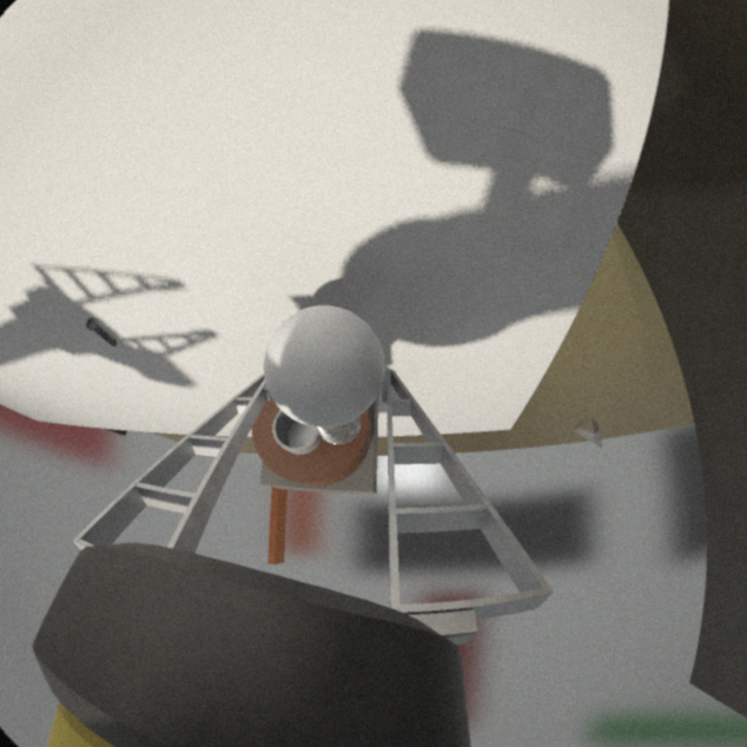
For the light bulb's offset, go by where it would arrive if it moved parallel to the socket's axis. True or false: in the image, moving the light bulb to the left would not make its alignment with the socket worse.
True
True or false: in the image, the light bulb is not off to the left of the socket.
True
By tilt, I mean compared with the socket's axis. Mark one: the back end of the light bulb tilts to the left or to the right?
right
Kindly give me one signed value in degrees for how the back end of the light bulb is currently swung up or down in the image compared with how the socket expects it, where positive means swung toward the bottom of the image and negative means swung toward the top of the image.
-11°
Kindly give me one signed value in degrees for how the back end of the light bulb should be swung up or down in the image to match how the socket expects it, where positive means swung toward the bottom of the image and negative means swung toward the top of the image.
+11°
